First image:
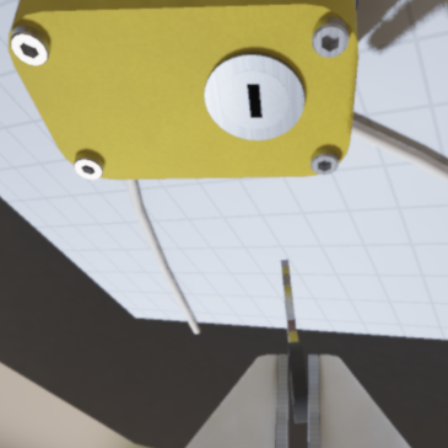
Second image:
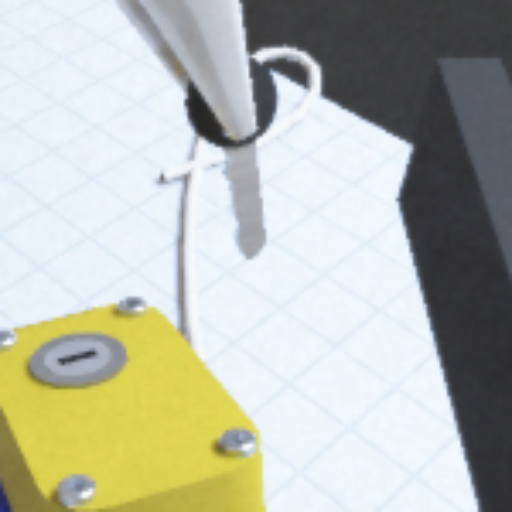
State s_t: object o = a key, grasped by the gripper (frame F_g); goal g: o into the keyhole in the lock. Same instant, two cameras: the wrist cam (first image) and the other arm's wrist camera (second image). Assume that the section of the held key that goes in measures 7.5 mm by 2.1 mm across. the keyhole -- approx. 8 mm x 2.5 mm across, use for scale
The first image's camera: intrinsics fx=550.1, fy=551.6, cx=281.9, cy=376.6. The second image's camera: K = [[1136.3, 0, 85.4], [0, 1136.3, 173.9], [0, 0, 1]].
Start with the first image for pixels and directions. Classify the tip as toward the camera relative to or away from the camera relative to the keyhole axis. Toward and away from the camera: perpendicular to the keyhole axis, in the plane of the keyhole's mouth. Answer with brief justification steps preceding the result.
The first image: tip at [284, 262], keyhole at [254, 101]
The second image: tip at [249, 257], keyhole at [77, 357]
Let g be the gap along the axis, d the offset away from the first image's camera, and s the offset to the right in the first image
s ≈ 7.6 mm
In the first image it looks 36.5 mm out along the axis: 0.65 g + 0.76 d - 0.04 s = 36.5
In the second image it looks 38.3 mm across the axis (right is positive): 0.99 d - 0.16 s = 38.3
Solving: g = 10.0 mm, d = 39.9 mm
Answer: Away

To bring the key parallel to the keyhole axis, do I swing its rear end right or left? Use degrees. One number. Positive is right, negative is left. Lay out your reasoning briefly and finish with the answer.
Tip at [284, 262]
30 mm back along its center line: [296, 367]
If it were straight, that would be at [282, 368]
The difference has a component of 13.1 px right
At about 4.21 px/mm, that's 13.1 / 4.21 = 3.1 mm
Its rear end leans asin(3.1 / 30) = 6° that way, so its tip points left
Answer: -6

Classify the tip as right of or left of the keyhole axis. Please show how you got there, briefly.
Tip at [284, 262], keyhole at [254, 101]
Gap along the axis ≈ 10.0 mm
Pushed straight in, it lands at [285, 230]
Its miss has a component of 33.0 px right
Scale that way ≈ 4.31 px/mm
Offset = 33.0 / 4.31 = 7.7 mm
Answer: Right

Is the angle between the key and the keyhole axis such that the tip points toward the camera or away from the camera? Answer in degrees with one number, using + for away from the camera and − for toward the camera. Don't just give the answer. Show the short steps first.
If it were straight, the key would be seen about 55° from end-on
It's seen about 55° from end-on
Its rear end leans 55 - 55 = 0°
Answer: 0
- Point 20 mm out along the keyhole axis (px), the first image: [251, 180]
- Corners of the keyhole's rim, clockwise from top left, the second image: [57, 359], [94, 349], [98, 355], [60, 365]
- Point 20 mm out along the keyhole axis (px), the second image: [66, 268]
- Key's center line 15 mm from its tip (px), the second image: [241, 189]
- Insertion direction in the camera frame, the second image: [0.11, 0.92, 0.37]
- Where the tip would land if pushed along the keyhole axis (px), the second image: [252, 299]
